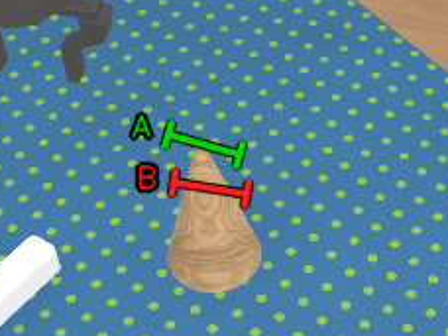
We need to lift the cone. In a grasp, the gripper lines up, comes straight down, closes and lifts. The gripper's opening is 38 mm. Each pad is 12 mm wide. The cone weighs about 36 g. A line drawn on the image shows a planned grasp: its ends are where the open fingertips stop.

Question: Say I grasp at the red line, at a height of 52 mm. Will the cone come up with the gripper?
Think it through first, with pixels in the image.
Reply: Open fingertips: [173, 182] and [246, 194]
Way in: clear.
The fingers overlap it by 34 mm from their tips.
Width at the pads: 20 mm
Once gripped, the pads press on it about 15° from head-on.
Weight: about 36 g
Center of mass: [210, 227], 1 mm horizontally from the middle of where it's gripped
The pads can hold that.
Answer: Yes.
